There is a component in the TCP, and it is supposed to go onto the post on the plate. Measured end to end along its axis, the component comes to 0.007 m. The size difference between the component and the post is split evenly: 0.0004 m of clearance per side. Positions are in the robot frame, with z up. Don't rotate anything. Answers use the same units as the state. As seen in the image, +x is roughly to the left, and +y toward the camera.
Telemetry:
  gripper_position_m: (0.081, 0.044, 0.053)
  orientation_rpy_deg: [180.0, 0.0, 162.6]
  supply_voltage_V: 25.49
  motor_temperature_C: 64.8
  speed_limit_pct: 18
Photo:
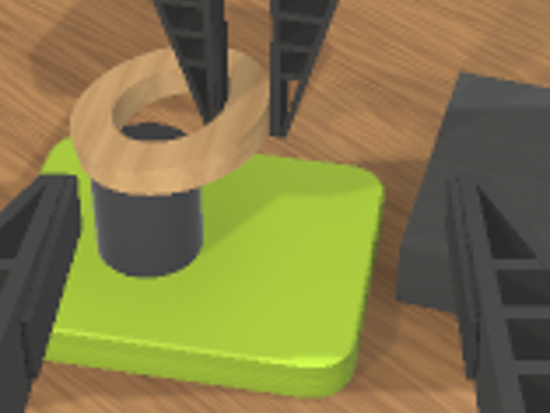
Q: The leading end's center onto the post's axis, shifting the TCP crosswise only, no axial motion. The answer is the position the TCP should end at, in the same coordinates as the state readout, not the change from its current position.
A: (0.089, 0.041, 0.053)
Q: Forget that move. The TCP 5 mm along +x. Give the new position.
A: (0.086, 0.044, 0.053)
